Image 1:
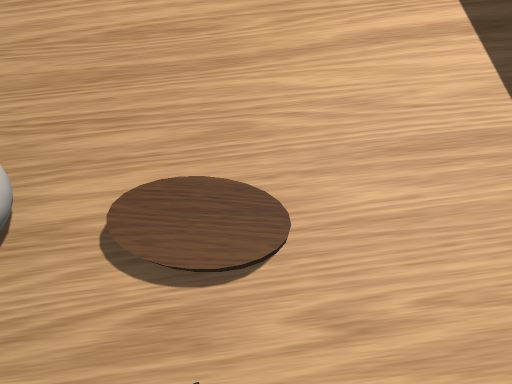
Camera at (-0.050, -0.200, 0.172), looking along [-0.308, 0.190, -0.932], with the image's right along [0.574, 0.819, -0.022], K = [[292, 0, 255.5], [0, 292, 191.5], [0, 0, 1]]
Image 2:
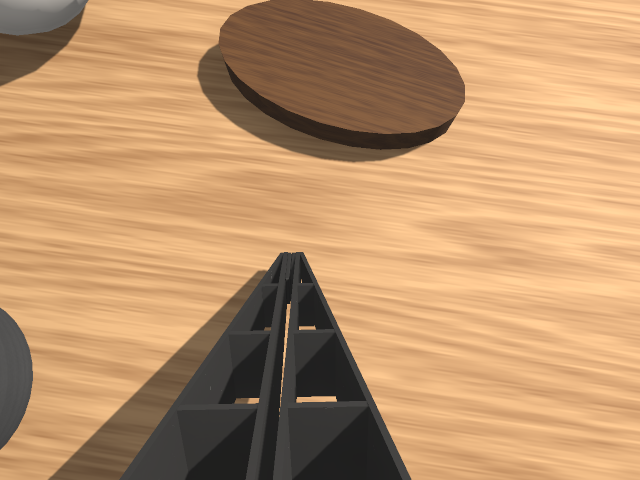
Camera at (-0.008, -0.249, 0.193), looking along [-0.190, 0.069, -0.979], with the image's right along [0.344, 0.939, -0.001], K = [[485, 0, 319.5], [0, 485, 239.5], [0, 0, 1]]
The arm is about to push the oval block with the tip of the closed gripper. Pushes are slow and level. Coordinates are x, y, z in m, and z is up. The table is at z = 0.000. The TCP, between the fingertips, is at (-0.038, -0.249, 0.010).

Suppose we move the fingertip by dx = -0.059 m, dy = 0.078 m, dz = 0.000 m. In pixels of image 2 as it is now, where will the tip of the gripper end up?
(421, 68)

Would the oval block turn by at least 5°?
Yes.
